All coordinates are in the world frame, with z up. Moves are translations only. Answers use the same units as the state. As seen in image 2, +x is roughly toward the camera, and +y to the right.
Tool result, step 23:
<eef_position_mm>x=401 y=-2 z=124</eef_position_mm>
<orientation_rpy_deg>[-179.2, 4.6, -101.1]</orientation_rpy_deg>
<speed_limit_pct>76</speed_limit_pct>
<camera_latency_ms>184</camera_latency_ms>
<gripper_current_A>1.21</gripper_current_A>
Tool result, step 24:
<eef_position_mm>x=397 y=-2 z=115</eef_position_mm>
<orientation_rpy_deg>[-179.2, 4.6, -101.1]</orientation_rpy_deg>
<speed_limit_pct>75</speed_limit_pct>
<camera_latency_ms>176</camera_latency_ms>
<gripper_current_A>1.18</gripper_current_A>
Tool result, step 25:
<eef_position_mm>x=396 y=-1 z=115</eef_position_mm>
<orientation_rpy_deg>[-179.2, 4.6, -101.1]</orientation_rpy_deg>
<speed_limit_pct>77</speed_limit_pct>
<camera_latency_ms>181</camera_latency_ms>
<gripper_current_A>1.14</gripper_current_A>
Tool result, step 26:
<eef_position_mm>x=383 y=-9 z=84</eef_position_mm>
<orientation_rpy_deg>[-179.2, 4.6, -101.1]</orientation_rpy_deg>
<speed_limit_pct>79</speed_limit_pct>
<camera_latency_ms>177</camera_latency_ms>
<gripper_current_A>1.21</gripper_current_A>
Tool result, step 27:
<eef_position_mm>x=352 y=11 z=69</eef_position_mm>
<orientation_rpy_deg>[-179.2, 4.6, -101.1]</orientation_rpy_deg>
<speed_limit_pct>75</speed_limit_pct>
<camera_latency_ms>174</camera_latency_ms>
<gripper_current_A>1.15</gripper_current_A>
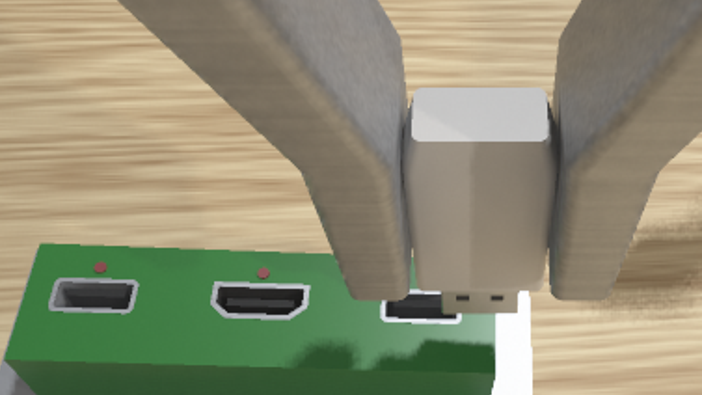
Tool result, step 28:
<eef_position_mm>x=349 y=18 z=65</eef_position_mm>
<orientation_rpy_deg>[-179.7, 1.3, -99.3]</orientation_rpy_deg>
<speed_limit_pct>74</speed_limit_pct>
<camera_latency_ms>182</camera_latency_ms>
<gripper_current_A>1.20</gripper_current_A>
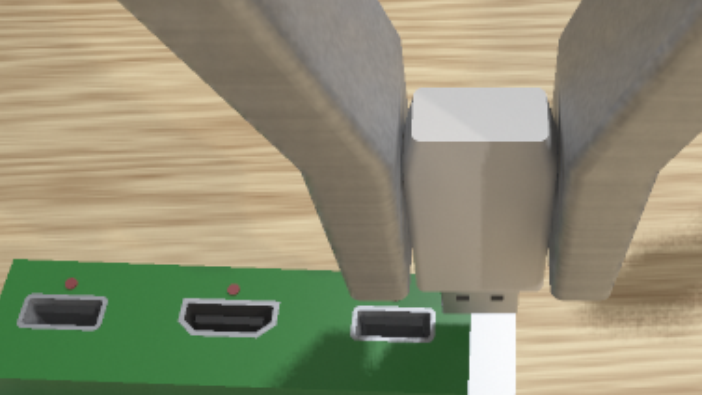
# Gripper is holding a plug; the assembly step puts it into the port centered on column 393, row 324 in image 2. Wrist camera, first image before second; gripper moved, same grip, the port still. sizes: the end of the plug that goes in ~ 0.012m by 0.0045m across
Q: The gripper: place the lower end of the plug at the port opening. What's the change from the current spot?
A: x=-1 y=-14 z=-6
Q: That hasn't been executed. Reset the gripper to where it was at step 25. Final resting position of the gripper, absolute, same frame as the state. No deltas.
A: x=396 y=-1 z=115
